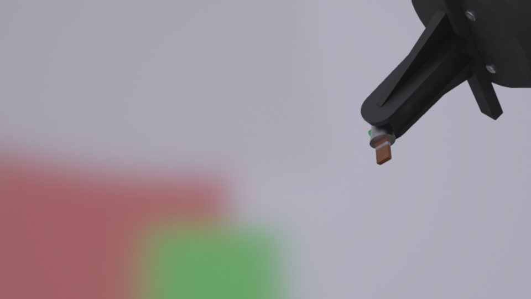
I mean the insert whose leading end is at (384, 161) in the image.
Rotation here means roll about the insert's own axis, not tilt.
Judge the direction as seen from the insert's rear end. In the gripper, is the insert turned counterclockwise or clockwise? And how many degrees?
clockwise, 22°

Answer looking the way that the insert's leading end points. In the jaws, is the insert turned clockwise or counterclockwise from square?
clockwise

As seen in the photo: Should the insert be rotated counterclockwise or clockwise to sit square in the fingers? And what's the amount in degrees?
clockwise, 22°
